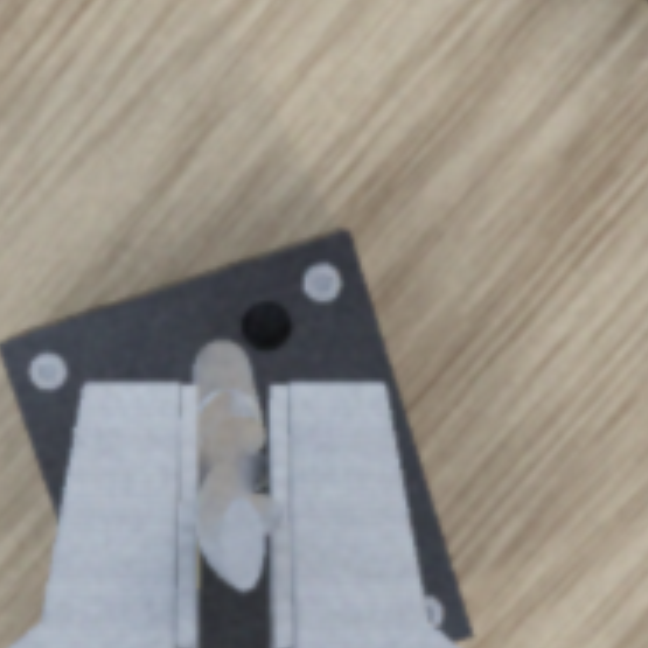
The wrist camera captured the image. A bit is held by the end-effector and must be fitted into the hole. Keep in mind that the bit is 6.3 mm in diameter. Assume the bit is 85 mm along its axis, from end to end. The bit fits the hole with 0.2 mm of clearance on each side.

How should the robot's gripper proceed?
Swing the bit's rear end 3° toward the top of the picture, pivoting on its leading end. Move the bit 6 mm to the right and 3 mm toward the top of the picture. Then guide it straight in.
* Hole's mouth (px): [266, 326]
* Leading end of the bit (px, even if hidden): [222, 367]
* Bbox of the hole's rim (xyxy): [241, 301, 291, 351]
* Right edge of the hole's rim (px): [291, 326]
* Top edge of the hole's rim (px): [266, 300]
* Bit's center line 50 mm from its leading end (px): [231, 446]
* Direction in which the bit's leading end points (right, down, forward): [-0.02, -0.21, 0.98]
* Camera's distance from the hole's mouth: 21.8 cm
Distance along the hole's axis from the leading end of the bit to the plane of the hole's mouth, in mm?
Hard to tell from nearly end-on: about 12 to 35 mm. A look from the side would settle it.
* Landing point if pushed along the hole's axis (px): [223, 348]
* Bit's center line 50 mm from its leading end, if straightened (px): [217, 419]
